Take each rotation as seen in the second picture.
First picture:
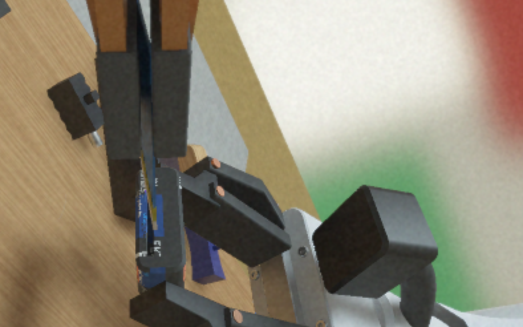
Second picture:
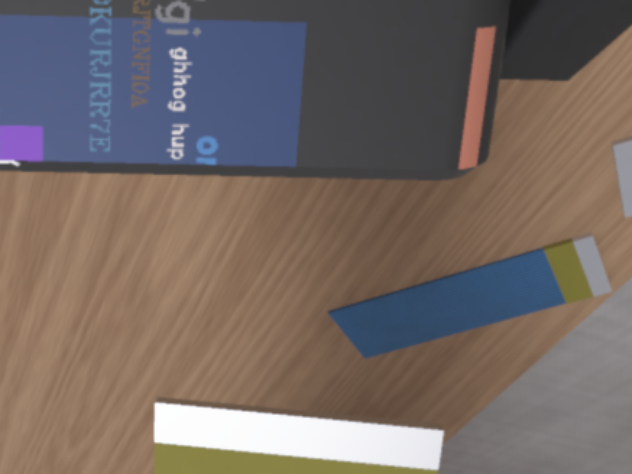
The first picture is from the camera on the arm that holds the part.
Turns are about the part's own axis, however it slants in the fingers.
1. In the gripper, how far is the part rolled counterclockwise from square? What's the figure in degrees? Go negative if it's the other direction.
-7.7

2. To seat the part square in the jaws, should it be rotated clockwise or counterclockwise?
counterclockwise
